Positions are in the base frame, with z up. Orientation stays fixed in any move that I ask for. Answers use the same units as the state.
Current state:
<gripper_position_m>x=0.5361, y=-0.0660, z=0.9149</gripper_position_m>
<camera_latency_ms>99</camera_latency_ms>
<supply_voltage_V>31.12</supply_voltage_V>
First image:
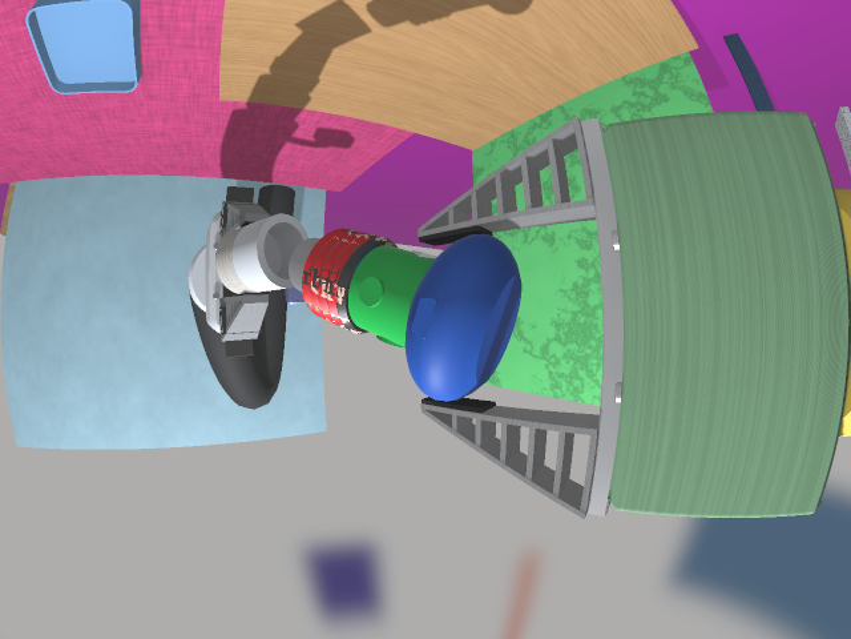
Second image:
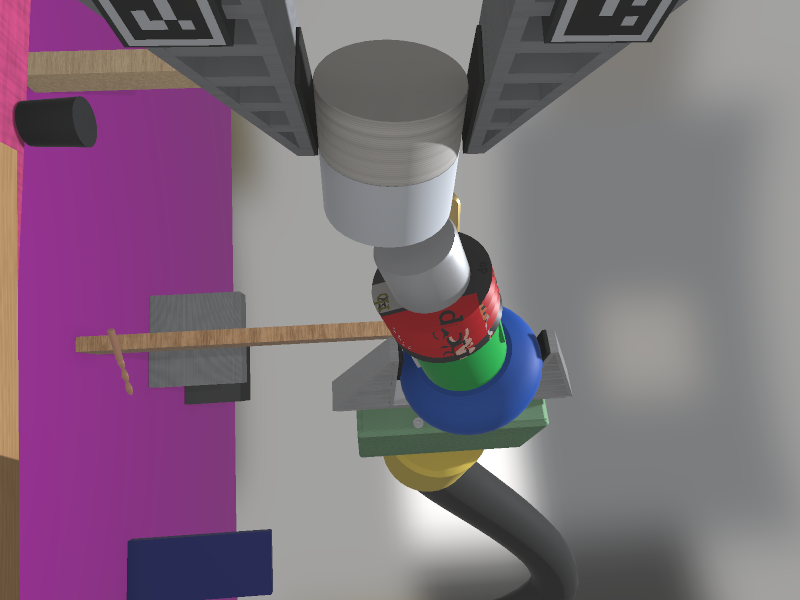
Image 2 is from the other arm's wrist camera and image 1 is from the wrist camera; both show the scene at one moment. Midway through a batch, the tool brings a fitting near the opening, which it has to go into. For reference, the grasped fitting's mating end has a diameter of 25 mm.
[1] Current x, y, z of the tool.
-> x=0.5361, y=-0.0660, z=0.9149
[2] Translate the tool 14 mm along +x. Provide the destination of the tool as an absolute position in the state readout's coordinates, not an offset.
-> x=0.5501, y=-0.0660, z=0.9149
